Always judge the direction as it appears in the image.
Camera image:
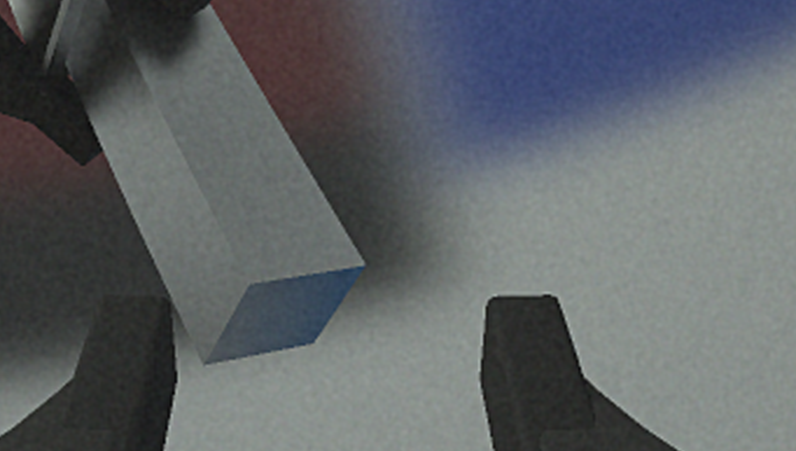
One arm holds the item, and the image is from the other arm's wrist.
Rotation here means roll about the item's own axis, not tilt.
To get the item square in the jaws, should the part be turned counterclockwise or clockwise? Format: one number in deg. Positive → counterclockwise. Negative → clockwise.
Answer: -14
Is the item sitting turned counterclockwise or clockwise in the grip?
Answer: Counterclockwise
